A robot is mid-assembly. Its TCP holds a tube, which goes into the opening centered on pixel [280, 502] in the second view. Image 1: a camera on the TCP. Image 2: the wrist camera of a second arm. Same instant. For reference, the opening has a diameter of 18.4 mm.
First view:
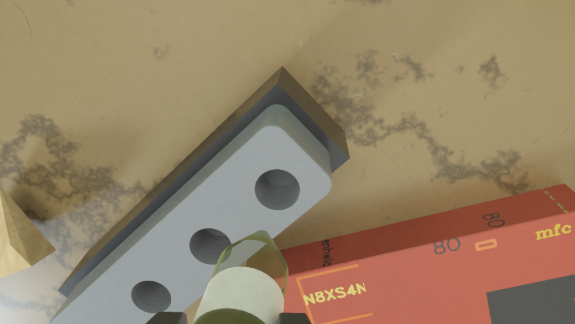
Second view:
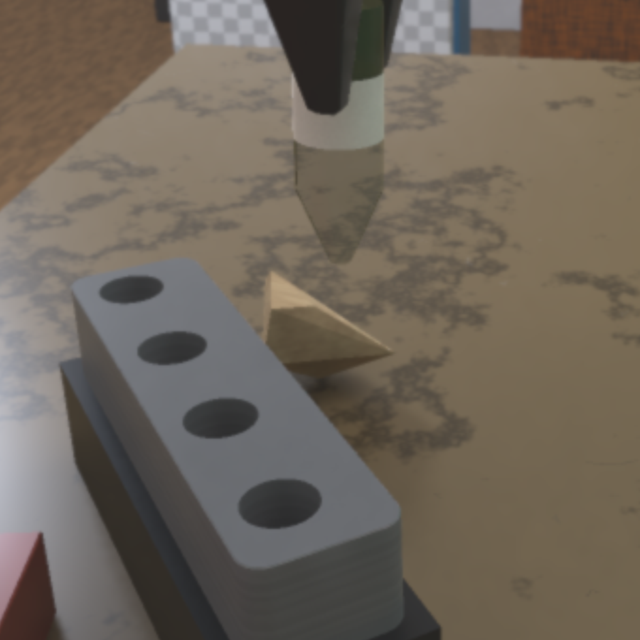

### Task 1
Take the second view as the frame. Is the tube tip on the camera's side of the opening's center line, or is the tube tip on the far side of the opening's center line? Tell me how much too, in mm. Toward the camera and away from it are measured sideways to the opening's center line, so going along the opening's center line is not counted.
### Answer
Camera's side, 6.7 mm
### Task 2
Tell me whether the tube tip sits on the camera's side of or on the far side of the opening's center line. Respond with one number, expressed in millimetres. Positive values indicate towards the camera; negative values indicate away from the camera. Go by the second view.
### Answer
6.7
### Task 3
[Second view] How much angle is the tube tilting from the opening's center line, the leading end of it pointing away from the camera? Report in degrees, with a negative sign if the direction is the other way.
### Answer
-2
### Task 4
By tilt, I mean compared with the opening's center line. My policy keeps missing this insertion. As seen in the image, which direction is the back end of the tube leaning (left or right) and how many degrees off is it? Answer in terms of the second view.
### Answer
Right, 2 degrees
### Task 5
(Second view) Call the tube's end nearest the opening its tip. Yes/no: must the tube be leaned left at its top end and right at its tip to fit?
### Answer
yes
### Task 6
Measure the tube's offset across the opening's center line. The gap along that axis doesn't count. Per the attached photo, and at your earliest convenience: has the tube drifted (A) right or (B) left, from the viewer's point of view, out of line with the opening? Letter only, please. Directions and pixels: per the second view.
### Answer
A
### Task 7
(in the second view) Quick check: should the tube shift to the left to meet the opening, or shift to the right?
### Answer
It should shift to the left.
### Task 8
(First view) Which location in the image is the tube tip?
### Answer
x=262, y=236
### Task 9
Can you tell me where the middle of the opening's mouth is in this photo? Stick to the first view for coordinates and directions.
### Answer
x=277, y=190
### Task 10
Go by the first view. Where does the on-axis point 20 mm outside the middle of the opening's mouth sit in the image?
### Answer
x=273, y=214
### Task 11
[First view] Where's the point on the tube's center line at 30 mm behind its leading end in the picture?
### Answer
x=241, y=312
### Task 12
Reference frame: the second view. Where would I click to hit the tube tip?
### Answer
x=340, y=260
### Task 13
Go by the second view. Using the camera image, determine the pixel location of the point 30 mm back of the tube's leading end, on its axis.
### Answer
x=338, y=116
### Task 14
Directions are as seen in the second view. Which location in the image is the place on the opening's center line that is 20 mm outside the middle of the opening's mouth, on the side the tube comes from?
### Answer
x=274, y=427
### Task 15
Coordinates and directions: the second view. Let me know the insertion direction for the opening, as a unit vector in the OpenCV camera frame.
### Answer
[-0.03, 0.91, 0.42]
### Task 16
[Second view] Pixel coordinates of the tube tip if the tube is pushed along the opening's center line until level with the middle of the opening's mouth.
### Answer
x=351, y=514
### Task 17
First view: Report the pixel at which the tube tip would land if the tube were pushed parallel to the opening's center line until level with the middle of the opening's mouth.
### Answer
x=277, y=151
